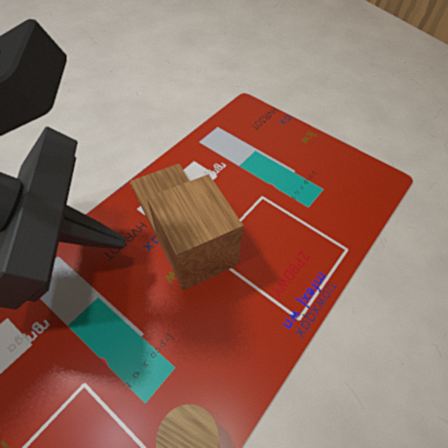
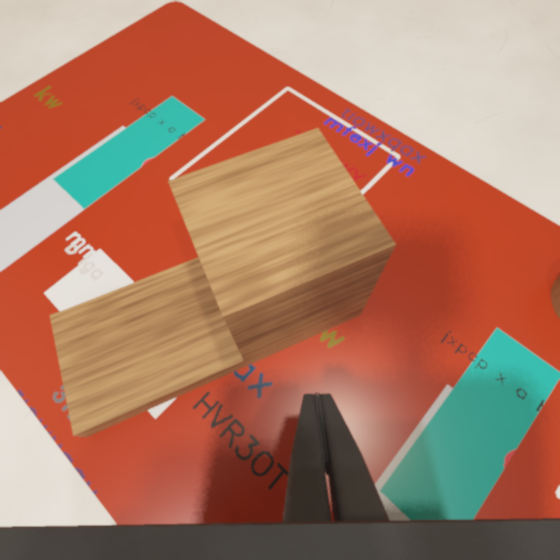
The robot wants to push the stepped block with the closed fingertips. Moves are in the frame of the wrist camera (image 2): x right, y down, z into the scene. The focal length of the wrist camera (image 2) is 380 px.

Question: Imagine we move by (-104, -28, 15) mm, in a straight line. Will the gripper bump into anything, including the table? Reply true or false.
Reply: false
